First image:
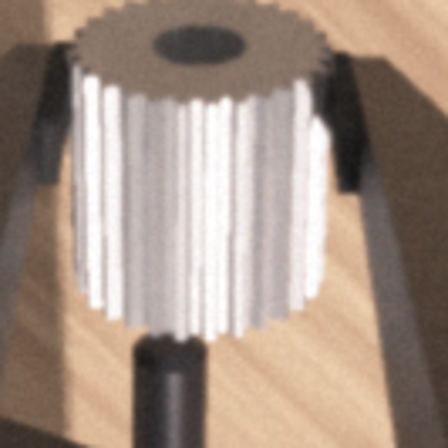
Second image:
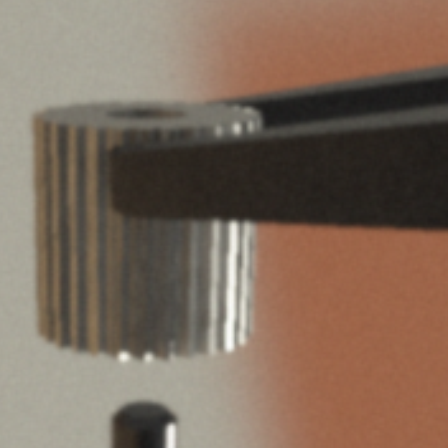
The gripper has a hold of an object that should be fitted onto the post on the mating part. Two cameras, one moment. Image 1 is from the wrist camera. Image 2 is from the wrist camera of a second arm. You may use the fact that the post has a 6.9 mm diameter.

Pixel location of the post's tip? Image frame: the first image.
(169, 340)

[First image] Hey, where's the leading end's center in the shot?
(198, 266)

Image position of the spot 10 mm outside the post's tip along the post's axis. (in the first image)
(169, 242)

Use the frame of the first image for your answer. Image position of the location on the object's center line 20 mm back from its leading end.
(199, 57)

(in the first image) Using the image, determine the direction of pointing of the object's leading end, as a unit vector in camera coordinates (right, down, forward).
[-0.01, 0.93, 0.37]

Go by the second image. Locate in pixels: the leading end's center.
(144, 328)

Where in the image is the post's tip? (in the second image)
(144, 408)

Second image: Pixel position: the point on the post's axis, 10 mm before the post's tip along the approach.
(145, 313)

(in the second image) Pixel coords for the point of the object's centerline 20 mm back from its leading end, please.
(146, 126)

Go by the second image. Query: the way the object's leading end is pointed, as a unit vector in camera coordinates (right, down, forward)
[0.00, 0.92, 0.39]

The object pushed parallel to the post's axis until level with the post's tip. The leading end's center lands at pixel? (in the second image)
(143, 400)

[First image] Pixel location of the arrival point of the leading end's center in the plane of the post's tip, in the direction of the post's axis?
(197, 341)

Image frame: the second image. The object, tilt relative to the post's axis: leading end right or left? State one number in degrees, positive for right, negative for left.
0

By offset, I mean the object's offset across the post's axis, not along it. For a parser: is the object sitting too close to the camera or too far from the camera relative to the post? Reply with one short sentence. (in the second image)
It is too far from the camera.

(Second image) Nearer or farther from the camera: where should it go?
nearer

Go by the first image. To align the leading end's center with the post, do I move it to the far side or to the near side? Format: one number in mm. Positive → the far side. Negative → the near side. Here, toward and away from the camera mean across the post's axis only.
0
